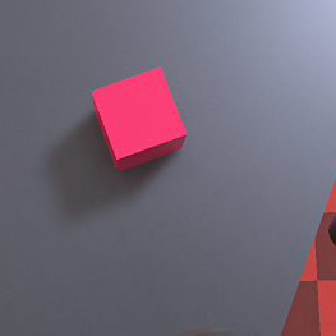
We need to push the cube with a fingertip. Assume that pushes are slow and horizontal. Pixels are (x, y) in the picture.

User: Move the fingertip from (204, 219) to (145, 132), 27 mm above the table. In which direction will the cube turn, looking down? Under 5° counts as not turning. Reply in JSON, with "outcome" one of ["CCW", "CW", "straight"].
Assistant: {"outcome": "straight"}
